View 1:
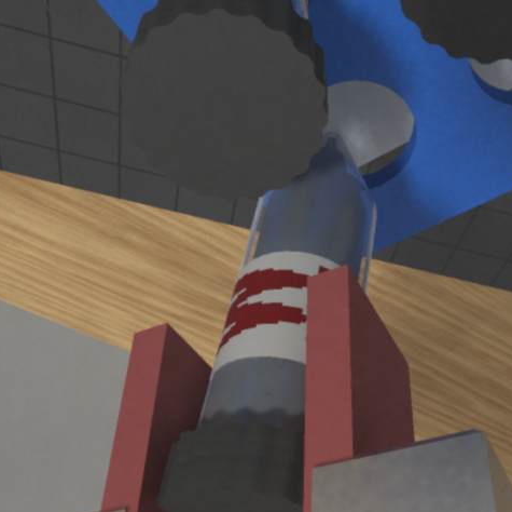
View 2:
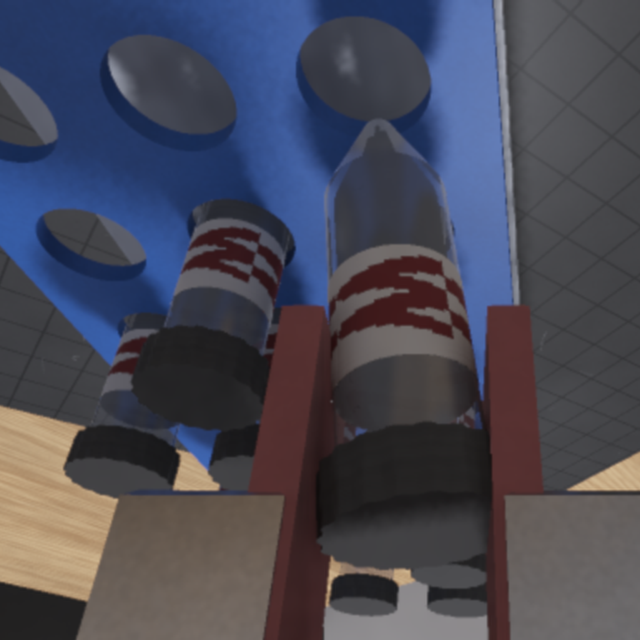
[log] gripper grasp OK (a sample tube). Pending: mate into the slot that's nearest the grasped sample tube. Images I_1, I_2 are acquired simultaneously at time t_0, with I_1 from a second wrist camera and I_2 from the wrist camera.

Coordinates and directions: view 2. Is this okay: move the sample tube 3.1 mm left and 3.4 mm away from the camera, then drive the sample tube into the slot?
No. That move goes the wrong way. Swing the sample tube's tail end 9 degrees left and 2 degrees away from the camera, pivoting on its tip. Shift the sample tube 3.1 mm left and 3.4 mm towards the camera. Then guide it straight in.
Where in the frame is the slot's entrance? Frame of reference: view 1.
[354, 140]
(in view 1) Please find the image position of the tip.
[331, 143]
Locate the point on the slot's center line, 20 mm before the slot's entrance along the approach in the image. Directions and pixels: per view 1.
[360, 224]
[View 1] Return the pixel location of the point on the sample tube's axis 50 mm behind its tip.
[272, 438]
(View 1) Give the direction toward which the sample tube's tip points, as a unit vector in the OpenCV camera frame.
[0.14, -0.82, 0.55]
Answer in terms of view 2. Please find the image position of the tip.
[378, 130]
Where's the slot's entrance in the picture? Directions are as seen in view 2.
[364, 82]
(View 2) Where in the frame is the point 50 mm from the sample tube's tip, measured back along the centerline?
[410, 436]
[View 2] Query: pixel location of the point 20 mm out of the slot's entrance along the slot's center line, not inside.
[346, 180]
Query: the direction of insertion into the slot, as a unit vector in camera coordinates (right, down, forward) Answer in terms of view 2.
[0.04, -0.85, 0.52]
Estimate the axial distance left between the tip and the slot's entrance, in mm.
5.1 mm
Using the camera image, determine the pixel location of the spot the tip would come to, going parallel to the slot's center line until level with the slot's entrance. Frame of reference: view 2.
[381, 108]
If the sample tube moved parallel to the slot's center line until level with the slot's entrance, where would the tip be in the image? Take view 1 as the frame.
[330, 123]
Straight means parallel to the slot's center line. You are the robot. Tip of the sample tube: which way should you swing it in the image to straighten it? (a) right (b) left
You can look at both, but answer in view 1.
b
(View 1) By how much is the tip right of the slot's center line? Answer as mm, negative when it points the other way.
-3.4
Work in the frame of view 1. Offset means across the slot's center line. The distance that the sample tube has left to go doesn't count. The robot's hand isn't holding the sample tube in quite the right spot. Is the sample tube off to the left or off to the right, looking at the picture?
It's off to the left.
